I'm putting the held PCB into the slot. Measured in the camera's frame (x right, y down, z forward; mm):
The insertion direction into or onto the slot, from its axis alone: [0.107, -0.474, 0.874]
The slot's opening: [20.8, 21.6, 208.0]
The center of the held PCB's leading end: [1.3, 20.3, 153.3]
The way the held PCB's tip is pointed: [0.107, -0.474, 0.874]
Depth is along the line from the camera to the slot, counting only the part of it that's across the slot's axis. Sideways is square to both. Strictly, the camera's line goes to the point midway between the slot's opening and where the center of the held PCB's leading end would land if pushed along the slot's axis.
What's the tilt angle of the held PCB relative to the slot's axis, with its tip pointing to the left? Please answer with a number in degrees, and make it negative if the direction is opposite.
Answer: 0
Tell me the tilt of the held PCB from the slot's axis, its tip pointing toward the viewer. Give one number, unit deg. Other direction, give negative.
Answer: 0
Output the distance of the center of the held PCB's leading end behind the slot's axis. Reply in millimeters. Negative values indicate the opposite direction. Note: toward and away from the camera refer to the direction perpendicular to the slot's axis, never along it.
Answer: -26.5
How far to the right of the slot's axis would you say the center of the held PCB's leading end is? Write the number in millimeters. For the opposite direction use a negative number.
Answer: -15.5
